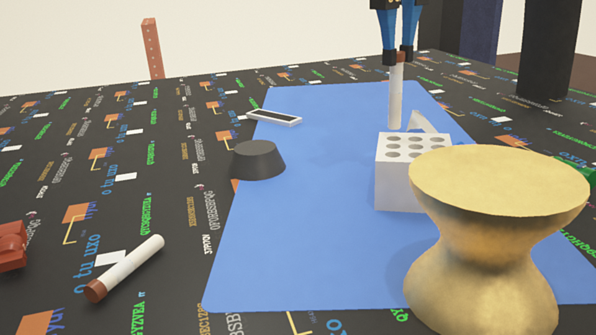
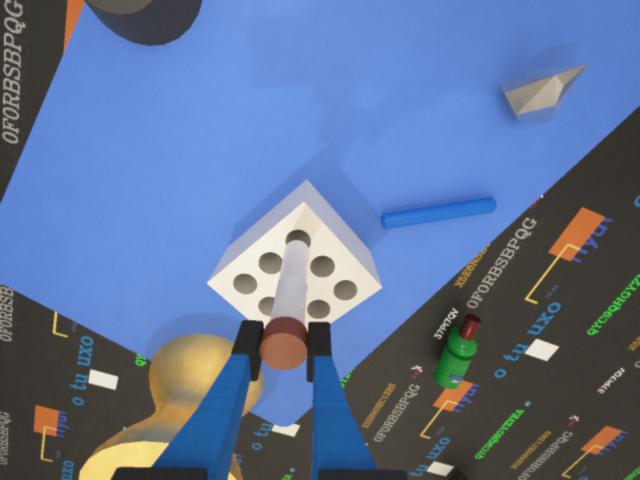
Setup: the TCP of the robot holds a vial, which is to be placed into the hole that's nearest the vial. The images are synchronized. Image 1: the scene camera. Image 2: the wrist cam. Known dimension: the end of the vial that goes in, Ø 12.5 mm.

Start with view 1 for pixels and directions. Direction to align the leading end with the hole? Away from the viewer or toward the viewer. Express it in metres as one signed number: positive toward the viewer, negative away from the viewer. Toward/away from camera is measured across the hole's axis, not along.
0.000

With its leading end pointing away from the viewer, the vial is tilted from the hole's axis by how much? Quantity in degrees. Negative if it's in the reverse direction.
0
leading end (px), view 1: [394, 127]
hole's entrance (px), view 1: [393, 138]
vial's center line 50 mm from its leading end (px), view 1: [396, 78]
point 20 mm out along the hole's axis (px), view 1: [394, 119]
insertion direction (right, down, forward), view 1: [0.06, 0.91, 0.41]
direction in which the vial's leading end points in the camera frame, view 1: [0.06, 0.91, 0.41]
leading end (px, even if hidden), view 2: [296, 250]
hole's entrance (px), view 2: [298, 241]
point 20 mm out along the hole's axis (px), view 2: [295, 257]
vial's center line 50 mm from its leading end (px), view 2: [289, 306]
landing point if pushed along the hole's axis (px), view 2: [298, 241]
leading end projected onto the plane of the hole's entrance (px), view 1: [393, 138]
